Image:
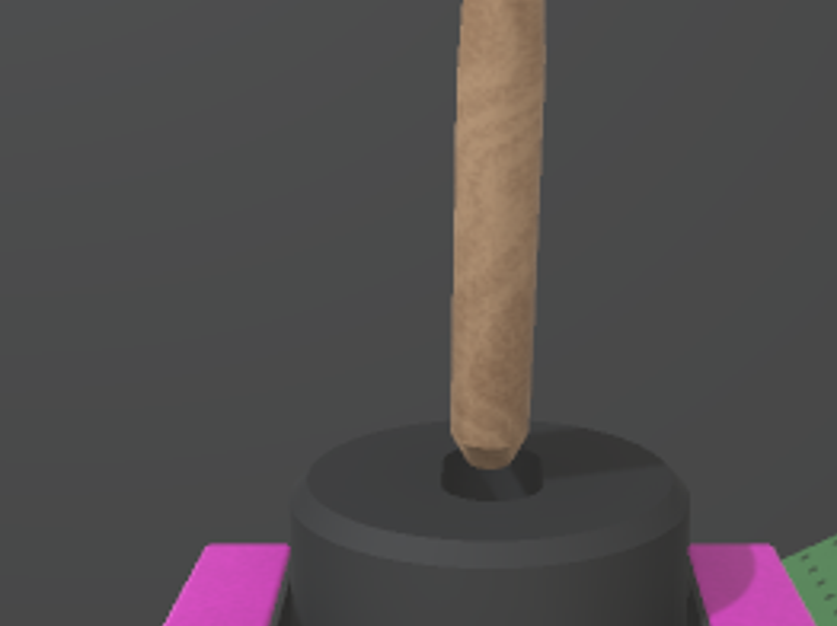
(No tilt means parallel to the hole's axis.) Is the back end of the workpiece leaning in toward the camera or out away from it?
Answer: toward

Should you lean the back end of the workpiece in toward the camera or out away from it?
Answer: away

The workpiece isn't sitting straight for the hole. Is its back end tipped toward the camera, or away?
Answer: Toward

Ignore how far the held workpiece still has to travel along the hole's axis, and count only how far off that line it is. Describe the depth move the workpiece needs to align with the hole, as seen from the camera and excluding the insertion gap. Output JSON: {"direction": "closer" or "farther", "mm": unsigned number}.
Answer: {"direction": "closer", "mm": 2.9}

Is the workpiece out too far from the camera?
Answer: Yes

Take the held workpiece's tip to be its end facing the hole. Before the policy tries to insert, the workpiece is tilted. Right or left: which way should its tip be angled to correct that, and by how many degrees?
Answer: Right, 2 degrees
